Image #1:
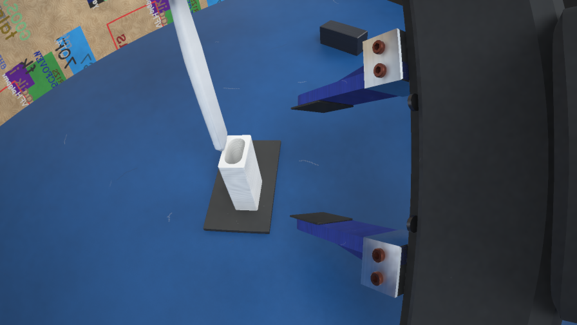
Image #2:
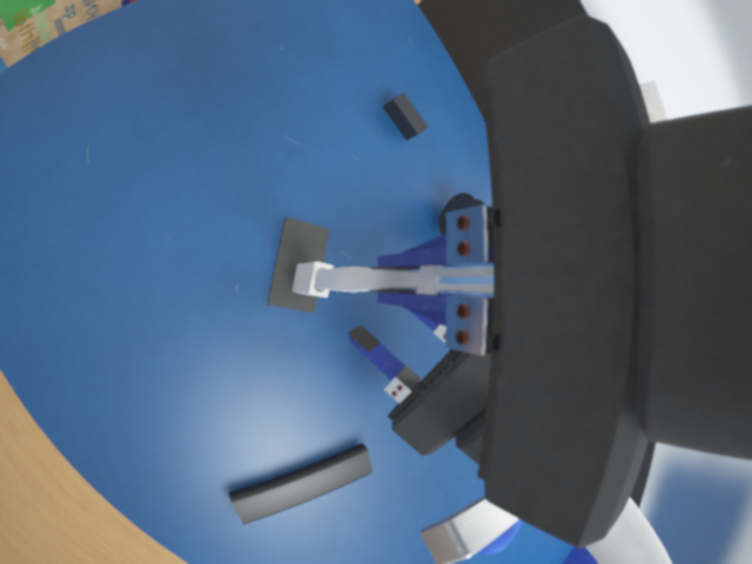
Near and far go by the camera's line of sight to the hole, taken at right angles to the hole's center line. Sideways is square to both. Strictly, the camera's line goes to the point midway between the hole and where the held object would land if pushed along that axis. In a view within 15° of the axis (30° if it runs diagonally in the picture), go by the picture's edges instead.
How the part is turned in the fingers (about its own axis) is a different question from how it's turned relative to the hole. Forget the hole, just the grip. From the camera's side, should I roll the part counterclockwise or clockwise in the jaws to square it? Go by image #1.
counterclockwise

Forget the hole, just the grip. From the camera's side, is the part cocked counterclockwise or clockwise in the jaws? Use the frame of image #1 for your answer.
clockwise

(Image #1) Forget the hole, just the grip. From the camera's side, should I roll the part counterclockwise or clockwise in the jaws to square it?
counterclockwise

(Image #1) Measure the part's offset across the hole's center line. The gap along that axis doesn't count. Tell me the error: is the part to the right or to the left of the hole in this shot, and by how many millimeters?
To the left, 5.2 millimeters
